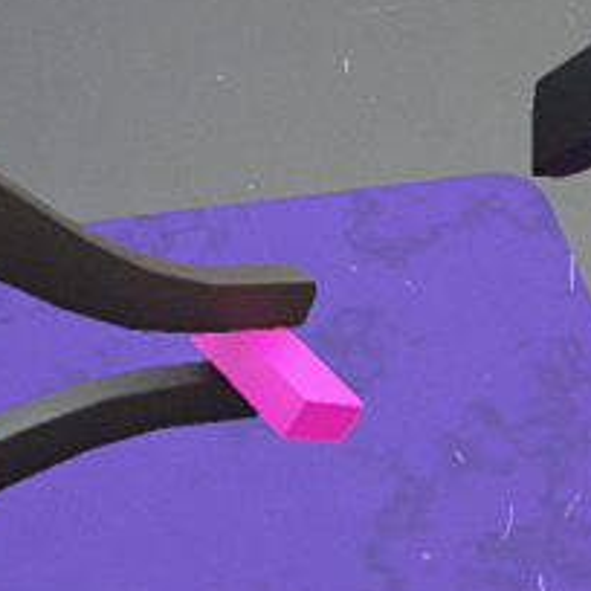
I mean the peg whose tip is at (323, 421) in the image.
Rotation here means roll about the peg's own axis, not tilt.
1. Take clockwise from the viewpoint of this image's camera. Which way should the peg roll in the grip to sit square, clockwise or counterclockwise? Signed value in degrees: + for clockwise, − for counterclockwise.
-11
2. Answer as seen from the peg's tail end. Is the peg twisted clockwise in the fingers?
No
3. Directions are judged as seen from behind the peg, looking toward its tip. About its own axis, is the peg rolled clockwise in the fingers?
No
